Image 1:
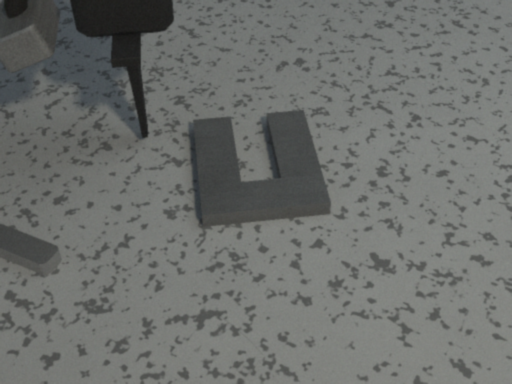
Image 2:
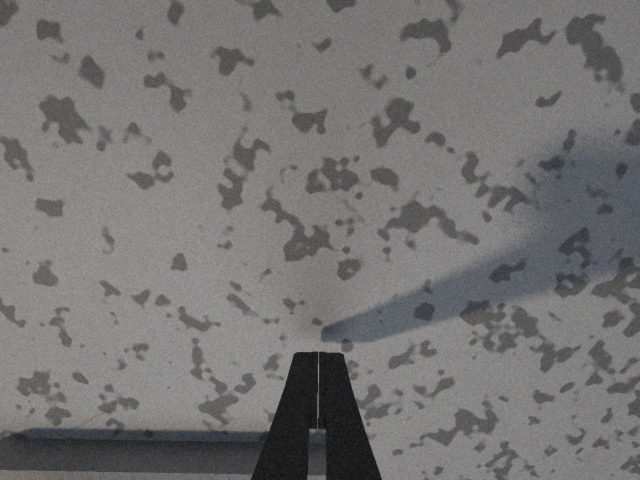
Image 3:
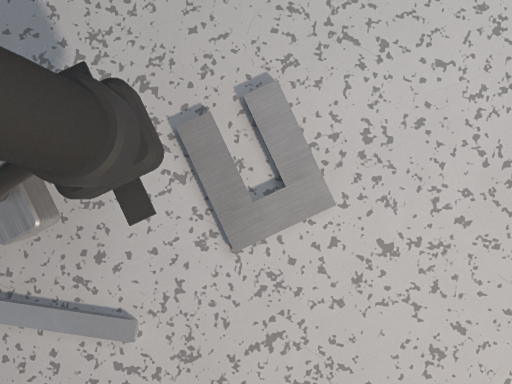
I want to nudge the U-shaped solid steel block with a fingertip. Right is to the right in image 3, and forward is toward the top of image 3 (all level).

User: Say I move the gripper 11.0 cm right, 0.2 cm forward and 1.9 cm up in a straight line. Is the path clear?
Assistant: Yes
